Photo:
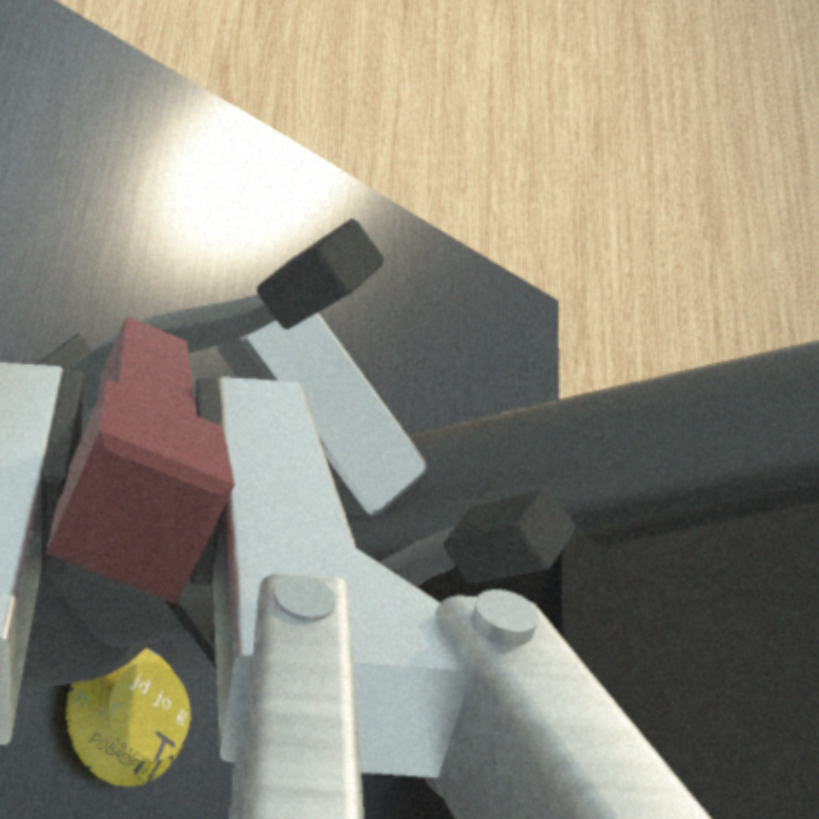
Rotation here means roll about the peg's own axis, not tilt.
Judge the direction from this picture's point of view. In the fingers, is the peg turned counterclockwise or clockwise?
Clockwise
